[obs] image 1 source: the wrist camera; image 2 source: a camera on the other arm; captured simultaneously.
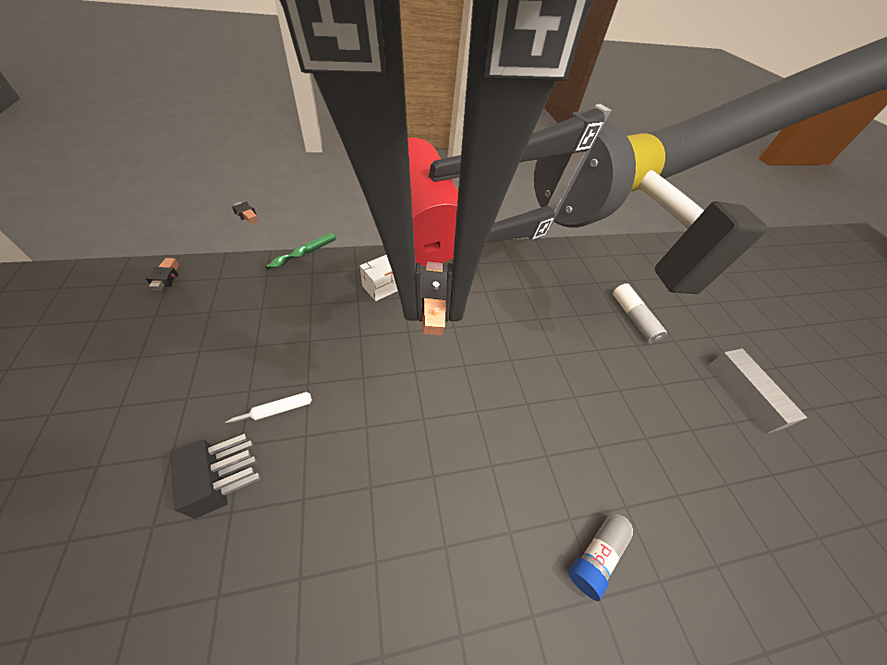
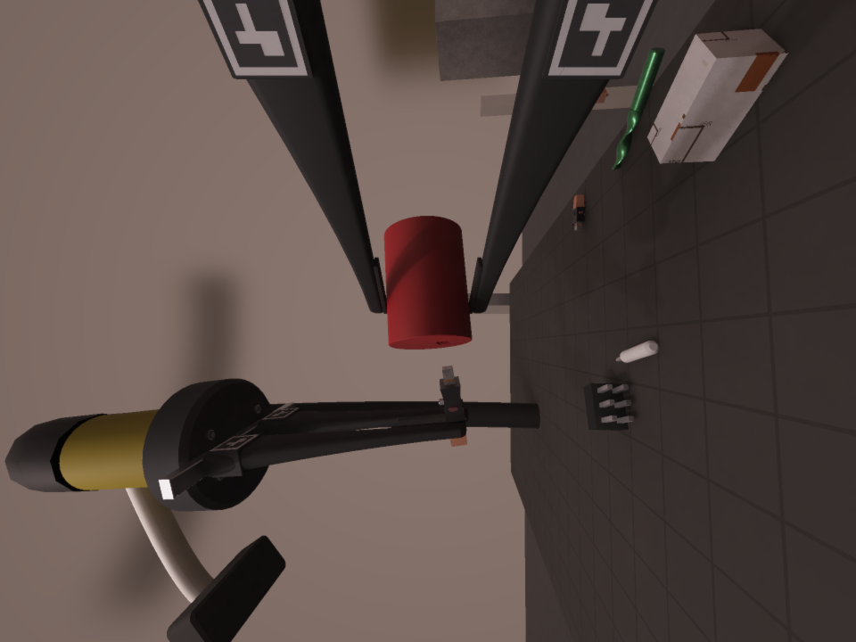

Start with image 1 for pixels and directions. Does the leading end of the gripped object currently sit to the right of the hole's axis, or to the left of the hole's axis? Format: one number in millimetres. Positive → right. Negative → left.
-3
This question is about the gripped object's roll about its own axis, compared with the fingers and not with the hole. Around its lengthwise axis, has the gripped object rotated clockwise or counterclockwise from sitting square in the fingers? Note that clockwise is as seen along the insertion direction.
clockwise
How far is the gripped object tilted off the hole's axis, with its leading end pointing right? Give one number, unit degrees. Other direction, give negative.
+17.8
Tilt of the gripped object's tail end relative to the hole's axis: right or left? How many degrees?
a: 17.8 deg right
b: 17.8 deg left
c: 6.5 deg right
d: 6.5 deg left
b
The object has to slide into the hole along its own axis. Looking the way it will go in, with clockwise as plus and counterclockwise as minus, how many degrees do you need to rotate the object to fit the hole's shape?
-8.3°
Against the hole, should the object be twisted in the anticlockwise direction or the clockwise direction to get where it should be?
anticlockwise
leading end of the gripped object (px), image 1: (434, 265)
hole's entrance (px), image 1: (432, 247)
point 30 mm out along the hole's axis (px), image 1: (452, 292)
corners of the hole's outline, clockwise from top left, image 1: (424, 244), (440, 241), (440, 249), (424, 253)
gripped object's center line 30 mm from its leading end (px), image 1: (433, 317)
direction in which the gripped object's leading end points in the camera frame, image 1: [-0.01, -0.87, 0.49]
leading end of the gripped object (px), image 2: (447, 367)
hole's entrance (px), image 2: (443, 342)
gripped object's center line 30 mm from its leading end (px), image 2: (456, 428)
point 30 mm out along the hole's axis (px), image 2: (448, 408)
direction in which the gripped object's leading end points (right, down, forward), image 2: [-0.16, -0.98, -0.08]
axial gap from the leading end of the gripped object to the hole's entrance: 12 mm
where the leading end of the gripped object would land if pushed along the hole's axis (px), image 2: (445, 343)
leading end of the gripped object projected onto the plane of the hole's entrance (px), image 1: (427, 249)
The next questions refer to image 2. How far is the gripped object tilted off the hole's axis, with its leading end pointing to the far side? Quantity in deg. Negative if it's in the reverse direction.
-17.6
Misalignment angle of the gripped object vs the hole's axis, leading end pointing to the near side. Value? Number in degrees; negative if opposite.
+17.6
